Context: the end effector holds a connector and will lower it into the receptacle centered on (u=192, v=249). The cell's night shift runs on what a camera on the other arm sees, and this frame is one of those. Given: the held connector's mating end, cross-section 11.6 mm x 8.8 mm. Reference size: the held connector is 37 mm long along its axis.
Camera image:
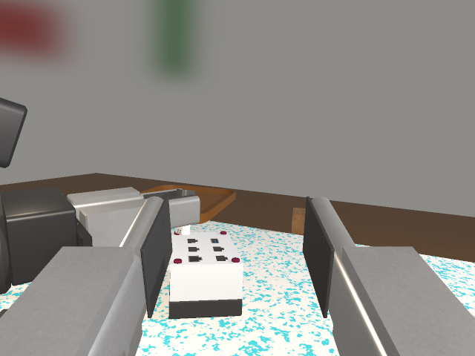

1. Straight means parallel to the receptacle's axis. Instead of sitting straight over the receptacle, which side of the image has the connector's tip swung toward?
Left

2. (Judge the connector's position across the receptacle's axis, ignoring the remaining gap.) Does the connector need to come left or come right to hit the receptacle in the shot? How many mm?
Right, 9.1 mm

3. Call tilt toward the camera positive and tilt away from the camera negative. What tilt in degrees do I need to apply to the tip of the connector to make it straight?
-10°

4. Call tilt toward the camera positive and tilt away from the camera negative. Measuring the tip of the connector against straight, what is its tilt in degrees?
+10°

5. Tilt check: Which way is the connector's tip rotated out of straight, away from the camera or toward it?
The tip is rotated 10° toward the camera.
